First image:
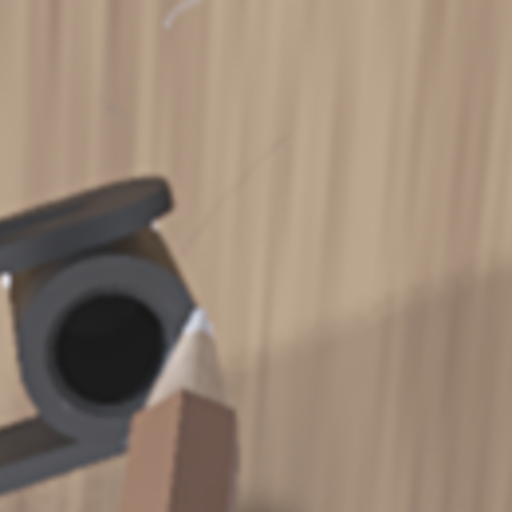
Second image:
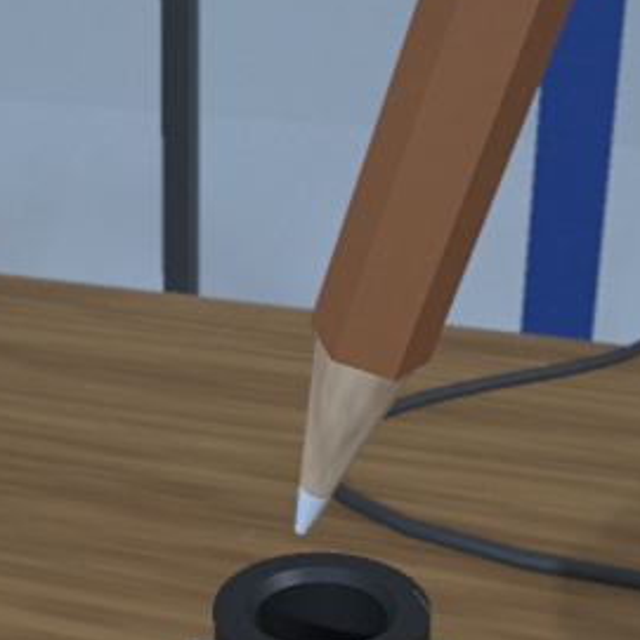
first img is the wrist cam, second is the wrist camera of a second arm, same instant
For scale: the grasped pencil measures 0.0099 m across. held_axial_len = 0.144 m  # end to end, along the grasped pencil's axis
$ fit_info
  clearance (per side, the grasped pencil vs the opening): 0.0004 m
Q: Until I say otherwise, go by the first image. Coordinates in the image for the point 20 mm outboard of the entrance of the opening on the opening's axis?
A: [128, 404]

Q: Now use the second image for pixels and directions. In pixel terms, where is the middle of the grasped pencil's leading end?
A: [300, 530]

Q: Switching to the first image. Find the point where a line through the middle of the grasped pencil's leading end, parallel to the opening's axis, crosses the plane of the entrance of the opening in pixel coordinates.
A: [198, 309]

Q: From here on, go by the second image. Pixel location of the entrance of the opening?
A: [321, 605]

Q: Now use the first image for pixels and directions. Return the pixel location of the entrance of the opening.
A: [111, 352]

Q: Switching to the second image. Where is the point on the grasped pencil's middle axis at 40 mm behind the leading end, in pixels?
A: [450, 118]

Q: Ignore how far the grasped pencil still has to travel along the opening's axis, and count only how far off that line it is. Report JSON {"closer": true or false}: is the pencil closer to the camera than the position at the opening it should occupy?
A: {"closer": false}

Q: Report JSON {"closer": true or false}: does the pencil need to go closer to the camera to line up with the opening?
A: {"closer": true}

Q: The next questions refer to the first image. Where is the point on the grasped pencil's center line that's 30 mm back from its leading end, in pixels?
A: [179, 504]

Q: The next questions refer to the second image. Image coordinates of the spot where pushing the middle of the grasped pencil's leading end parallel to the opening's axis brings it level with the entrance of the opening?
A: [300, 553]

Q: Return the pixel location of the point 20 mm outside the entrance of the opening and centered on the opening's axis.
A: [321, 375]

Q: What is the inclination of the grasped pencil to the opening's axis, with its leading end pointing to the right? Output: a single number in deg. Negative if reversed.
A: -16

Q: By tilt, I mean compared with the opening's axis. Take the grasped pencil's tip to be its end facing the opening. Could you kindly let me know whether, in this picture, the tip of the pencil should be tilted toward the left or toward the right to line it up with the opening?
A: The tip should be tilted toward the right.

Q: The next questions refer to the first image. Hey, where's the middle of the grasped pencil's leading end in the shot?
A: [201, 314]

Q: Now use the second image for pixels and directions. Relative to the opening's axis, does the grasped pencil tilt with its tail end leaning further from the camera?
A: no

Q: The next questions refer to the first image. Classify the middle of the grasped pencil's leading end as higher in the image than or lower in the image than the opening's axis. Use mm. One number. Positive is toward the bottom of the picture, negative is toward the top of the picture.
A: -4.0

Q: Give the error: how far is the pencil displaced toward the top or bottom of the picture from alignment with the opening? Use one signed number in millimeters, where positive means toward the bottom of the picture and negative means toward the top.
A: -4.0 mm
